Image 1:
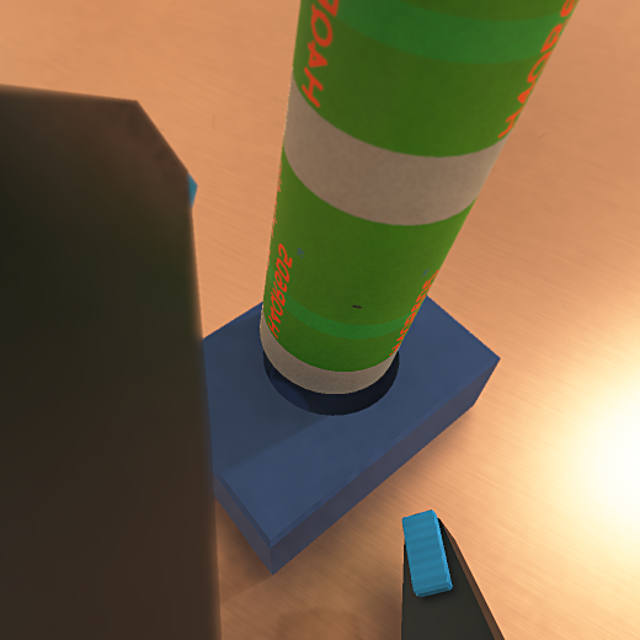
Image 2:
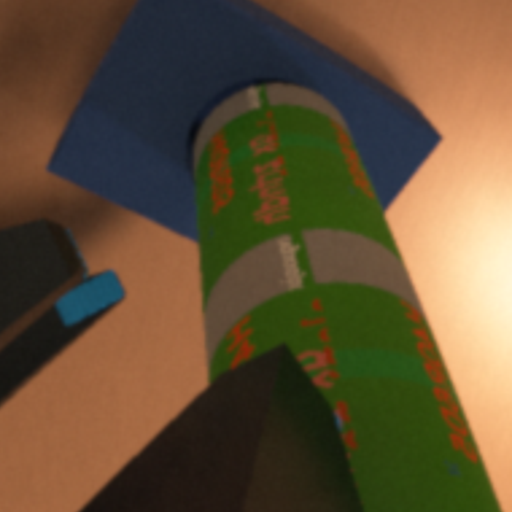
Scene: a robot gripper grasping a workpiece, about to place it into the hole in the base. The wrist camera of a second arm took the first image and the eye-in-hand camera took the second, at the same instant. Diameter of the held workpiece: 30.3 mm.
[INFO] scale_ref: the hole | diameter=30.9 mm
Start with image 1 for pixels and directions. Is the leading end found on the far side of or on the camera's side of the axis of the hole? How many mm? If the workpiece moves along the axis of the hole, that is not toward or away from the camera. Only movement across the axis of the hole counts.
Far side, 2 mm
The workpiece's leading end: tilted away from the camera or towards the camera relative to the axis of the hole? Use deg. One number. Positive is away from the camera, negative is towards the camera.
0
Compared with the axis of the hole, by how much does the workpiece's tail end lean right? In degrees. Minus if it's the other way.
6
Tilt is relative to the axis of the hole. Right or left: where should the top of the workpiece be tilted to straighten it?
left
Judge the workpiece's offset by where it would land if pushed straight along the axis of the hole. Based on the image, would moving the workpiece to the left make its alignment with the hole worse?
Yes
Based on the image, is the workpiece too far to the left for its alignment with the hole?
Yes
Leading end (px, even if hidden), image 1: [327, 336]
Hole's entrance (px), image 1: [331, 353]
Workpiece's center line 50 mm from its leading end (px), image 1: [381, 161]
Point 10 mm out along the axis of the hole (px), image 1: [333, 328]
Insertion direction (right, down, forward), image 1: [-0.01, 0.58, 0.82]
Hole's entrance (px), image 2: [263, 151]
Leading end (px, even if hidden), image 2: [272, 151]
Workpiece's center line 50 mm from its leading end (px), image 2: [309, 309]
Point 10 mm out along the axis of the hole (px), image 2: [267, 170]
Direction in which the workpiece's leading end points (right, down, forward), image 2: [-0.18, -0.73, 0.66]
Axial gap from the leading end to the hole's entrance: 4 mm
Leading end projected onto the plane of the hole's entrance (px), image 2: [270, 144]
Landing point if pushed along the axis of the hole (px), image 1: [326, 347]
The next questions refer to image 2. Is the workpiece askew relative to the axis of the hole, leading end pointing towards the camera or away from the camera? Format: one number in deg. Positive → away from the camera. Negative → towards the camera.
-6
